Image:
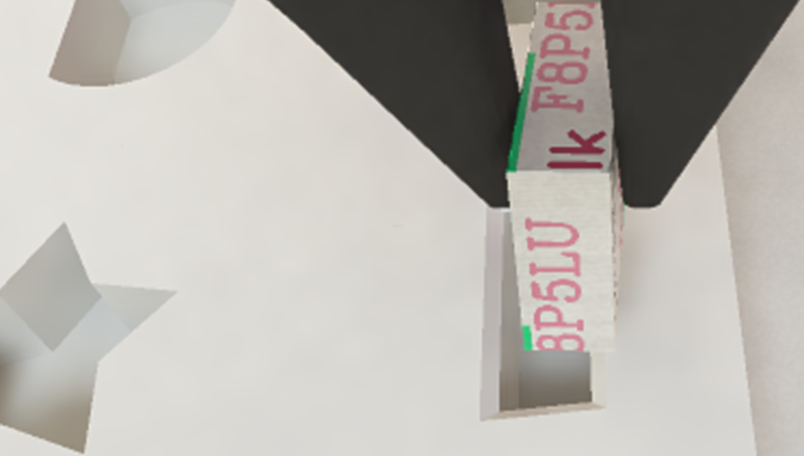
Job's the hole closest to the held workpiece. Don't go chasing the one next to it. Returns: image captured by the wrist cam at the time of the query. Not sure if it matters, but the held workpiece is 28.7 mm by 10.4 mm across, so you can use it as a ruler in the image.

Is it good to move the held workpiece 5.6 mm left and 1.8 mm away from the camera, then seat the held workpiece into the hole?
No. Swing the held workpiece's top 6.8° left and 7.6° towards the camera, pivoting on its lower end. Twist it 5.1° counterclockwise, as seen from its top. Then make that move, and guide it straight in.
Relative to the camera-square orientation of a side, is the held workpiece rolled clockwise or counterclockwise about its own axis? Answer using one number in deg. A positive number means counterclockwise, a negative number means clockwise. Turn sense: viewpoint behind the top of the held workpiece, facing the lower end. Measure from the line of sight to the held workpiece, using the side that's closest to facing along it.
-6.7
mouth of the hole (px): (542, 293)
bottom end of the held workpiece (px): (579, 257)
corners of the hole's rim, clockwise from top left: (501, 204), (584, 195), (590, 394), (496, 404)
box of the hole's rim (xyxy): [496, 195, 590, 404]
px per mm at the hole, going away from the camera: 6.5
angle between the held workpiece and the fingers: 10.5°
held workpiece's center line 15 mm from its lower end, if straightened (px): (563, 188)
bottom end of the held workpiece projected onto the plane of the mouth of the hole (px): (587, 293)
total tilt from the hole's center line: 10.2°
